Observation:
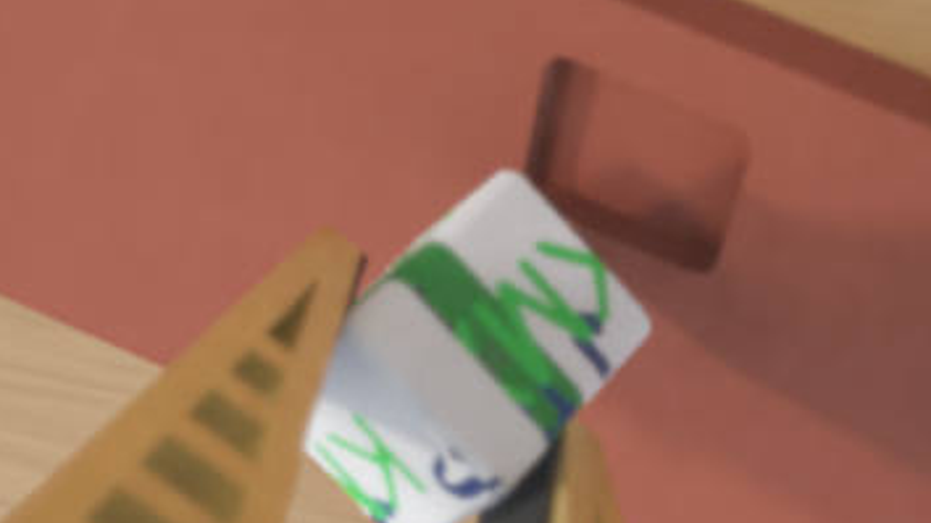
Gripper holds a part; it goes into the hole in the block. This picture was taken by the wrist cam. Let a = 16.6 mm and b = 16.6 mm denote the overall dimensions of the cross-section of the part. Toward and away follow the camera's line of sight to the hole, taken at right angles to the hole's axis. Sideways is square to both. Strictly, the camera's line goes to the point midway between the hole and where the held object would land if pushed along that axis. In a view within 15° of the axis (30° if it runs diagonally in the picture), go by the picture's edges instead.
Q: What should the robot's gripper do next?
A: Swing the part's tail end 10.9° to the right, pivoting on its leading end. Turn it 26.1° anticlockwise, as seen from its tail end. Move the part 2.1 mm to the right and 6.3 mm toward the viewer. Then guide it straight in.

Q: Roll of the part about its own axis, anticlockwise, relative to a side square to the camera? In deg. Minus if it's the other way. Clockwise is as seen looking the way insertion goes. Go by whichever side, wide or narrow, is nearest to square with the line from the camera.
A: -6.2

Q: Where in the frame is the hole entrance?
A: (632, 168)

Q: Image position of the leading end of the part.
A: (536, 279)

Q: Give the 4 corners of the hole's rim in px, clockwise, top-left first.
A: (547, 48), (757, 135), (711, 281), (517, 199)

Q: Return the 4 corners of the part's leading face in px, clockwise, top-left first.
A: (427, 242), (517, 170), (651, 318), (553, 380)

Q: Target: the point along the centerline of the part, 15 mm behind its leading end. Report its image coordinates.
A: (421, 397)

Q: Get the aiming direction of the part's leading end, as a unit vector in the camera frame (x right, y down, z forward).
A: [0.52, -0.56, 0.64]

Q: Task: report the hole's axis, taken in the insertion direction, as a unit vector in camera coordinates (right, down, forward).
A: [0.36, -0.65, 0.67]

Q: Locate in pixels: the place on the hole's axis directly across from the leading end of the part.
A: (586, 248)

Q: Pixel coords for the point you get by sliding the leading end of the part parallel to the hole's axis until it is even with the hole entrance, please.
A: (582, 200)
